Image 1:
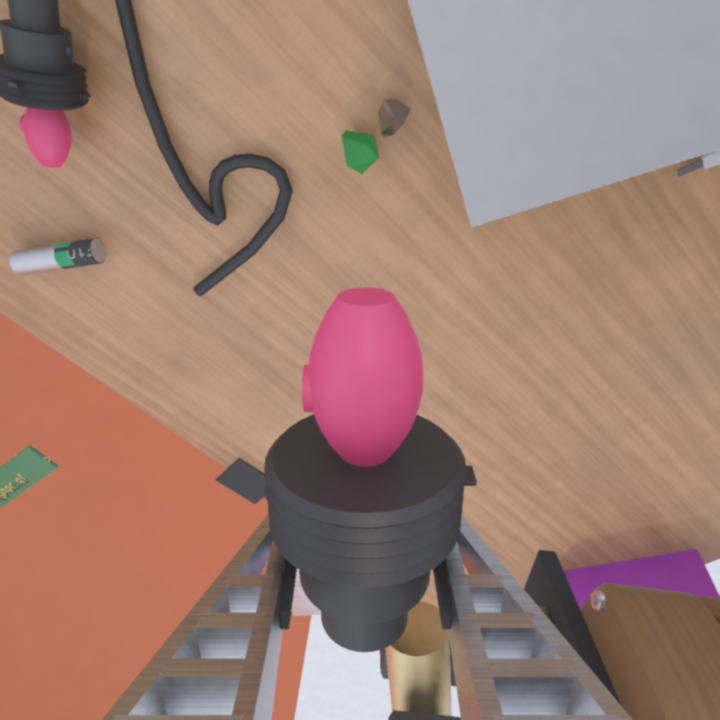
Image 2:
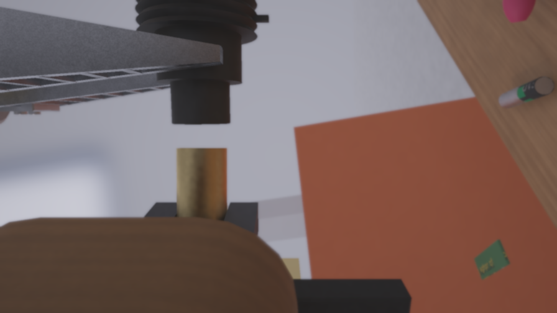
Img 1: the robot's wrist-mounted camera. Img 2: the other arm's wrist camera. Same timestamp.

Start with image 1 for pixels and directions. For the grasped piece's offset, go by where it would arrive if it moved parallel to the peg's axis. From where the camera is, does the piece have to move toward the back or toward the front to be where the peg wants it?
back

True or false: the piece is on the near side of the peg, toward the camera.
True
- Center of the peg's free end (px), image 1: (416, 627)
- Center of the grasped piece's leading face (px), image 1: (364, 614)
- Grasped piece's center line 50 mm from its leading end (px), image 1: (365, 414)
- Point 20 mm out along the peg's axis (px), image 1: (411, 560)
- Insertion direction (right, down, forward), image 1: [0.09, 0.90, 0.42]
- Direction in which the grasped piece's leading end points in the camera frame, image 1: [0.00, 0.91, 0.42]
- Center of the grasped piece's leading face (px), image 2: (201, 123)
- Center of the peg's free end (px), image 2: (202, 148)
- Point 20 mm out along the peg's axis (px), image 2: (201, 79)
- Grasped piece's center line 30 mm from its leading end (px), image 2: (198, 28)
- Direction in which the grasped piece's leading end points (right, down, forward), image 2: [0.00, 0.99, 0.12]
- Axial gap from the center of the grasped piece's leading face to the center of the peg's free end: 8 mm
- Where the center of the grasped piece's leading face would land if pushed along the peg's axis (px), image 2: (201, 147)
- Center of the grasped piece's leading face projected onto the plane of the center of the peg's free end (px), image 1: (367, 639)
